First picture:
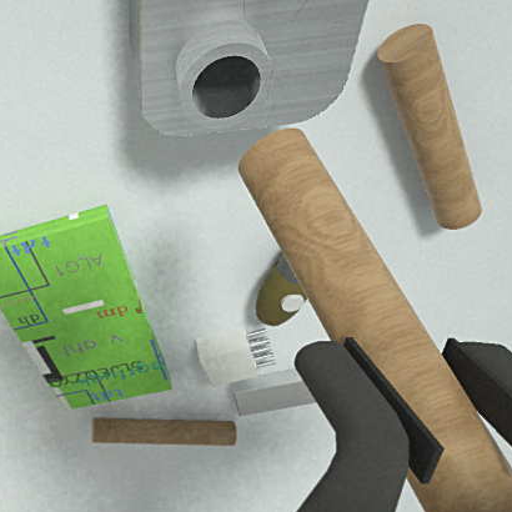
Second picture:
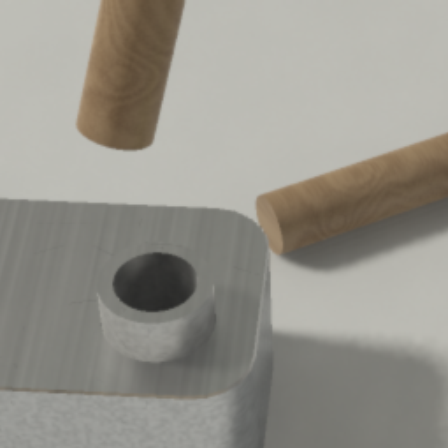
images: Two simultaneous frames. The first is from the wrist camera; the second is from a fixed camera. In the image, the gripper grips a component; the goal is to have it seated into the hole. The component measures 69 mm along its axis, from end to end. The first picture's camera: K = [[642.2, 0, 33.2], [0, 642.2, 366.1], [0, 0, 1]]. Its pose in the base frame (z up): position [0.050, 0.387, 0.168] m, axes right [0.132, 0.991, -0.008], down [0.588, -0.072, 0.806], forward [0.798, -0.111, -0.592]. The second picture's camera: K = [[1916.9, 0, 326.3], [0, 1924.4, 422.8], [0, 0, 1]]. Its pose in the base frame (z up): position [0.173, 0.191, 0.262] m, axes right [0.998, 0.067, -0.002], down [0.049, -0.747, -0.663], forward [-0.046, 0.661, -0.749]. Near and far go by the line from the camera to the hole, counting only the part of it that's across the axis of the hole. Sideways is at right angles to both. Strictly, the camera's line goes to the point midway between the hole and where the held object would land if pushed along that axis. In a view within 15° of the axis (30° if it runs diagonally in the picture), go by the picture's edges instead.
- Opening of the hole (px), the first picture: (226, 88)
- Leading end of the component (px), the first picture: (271, 154)
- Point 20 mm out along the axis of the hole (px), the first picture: (243, 145)
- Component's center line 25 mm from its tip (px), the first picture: (337, 268)
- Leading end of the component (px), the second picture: (115, 131)
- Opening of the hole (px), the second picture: (155, 281)
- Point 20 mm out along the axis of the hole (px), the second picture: (146, 190)
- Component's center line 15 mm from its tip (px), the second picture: (134, 42)
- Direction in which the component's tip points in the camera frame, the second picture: [-0.25, 0.81, 0.53]
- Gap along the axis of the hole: 29.7 mm
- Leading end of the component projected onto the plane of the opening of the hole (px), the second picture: (130, 270)
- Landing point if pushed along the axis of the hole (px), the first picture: (240, 66)

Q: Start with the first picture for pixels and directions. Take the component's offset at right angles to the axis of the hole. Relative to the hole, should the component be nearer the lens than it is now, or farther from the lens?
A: Farther

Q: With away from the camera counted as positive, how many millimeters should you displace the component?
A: 3.3 mm

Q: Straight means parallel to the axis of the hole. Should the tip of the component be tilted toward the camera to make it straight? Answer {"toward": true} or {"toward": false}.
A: {"toward": false}

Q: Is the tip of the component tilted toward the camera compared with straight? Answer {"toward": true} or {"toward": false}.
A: {"toward": true}

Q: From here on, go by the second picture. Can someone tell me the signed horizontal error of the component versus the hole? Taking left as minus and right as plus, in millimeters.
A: -3.9 mm

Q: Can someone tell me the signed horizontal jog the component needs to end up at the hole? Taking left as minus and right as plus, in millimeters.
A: +3.9 mm

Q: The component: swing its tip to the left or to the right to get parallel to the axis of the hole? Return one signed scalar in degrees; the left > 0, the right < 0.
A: -16
